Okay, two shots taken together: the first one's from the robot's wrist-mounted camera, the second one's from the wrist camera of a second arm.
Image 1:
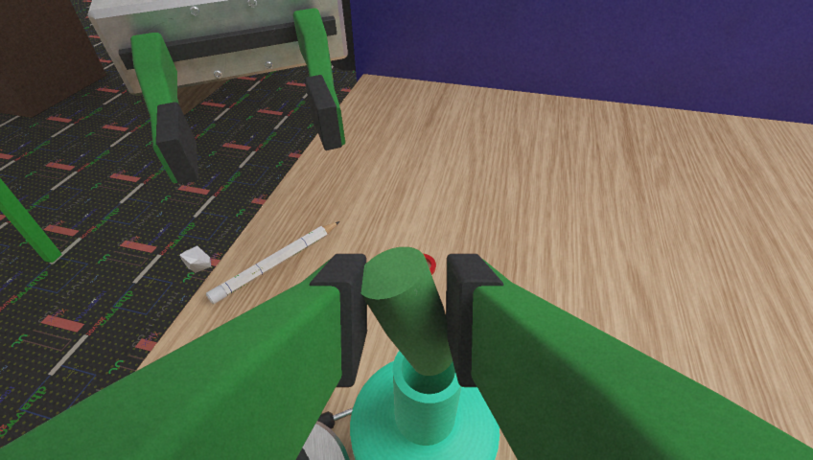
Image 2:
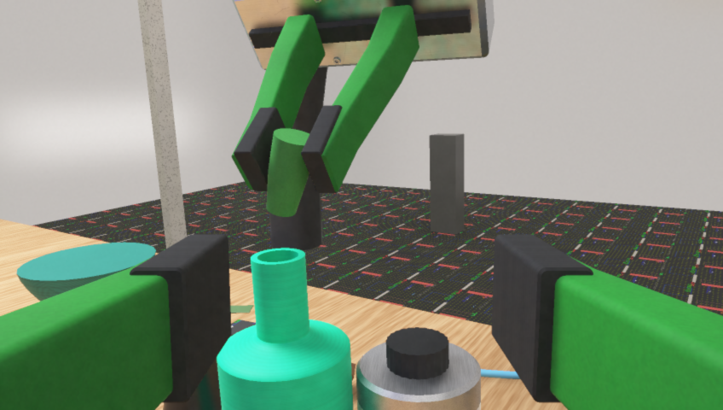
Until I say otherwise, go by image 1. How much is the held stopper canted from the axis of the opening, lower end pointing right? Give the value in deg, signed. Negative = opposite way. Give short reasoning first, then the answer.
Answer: Lower end at (432, 355)
30 mm back along its center line: (399, 288)
If it were straight, that would be at (437, 295)
The difference has a component of 39.3 px left
At about 3.79 px/mm, that's 39.3 / 3.79 = 10.4 mm
Its top leans asin(10.4 / 30) = 20° that way, so its lower end points right
So: 20
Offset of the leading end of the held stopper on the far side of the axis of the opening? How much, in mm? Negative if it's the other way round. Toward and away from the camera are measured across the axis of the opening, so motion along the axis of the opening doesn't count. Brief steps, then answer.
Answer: Image 1: lower end at (432, 355), opening at (428, 368)
Image 2: lower end at (281, 209), opening at (277, 255)
Let g be the gap along the axis, d the offset away from image 1's camera, and s the offset to the right in image 1
s ≈ 1.2 mm
In image 1 it looks 3.7 mm out along the axis: 0.48 g + 0.88 d - 0.01 s = 3.7
In image 2 it looks 21.3 mm out along the axis: 0.96 g - 0.23 d + 0.17 s = 21.3
Solving: g = 20.3 mm, d = -6.9 mm
So: -6.9
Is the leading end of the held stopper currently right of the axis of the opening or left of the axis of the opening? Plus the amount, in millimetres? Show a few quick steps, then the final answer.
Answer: Lower end at (432, 355), opening at (428, 368)
Gap along the axis ≈ 20.4 mm
Pushed straight in, it lands at (430, 386)
Its miss has a component of 3.5 px right
Scale that way ≈ 2.9 px/mm
Offset = 3.5 / 2.9 = 1.2 mm
So: Right, 1.2 mm
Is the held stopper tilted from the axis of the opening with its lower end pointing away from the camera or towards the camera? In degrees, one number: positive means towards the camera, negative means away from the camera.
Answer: 6
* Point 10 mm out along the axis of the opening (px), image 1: (429, 353)
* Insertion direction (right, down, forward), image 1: [0.00, 0.72, 0.69]
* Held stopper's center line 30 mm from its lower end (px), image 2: (292, 150)
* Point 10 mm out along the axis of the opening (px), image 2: (276, 234)
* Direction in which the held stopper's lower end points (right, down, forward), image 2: [-0.23, 0.88, 0.42]
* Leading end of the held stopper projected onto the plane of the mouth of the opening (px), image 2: (284, 251)
